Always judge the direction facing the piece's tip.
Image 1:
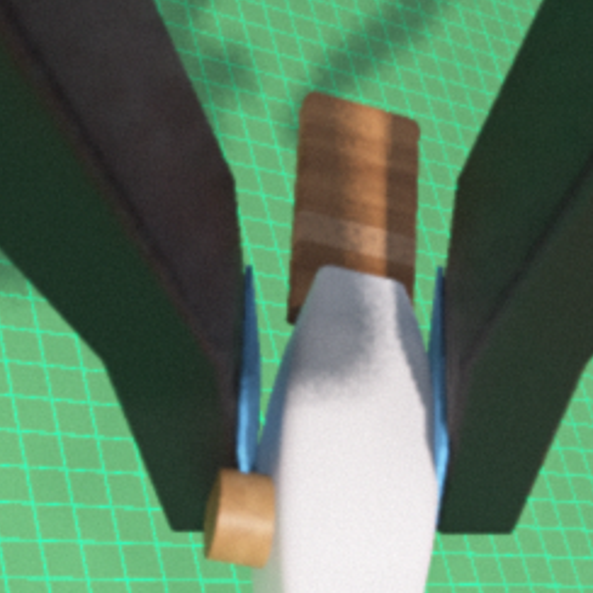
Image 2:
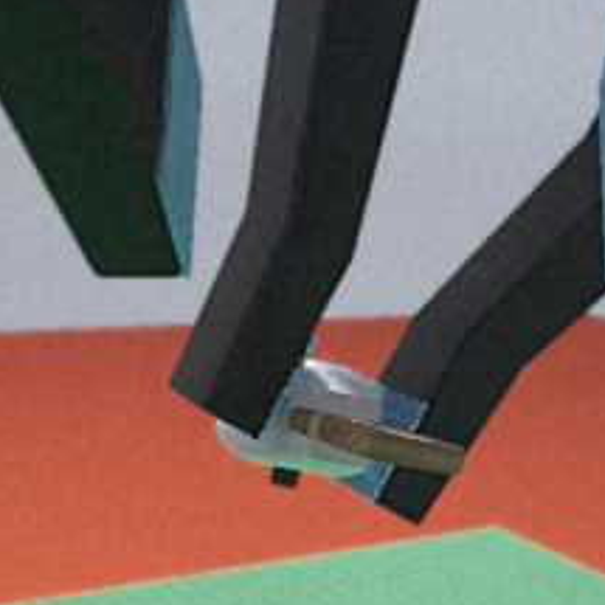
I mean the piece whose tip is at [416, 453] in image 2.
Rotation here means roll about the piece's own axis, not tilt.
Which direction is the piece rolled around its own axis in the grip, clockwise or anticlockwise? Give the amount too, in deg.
Anticlockwise, 17°
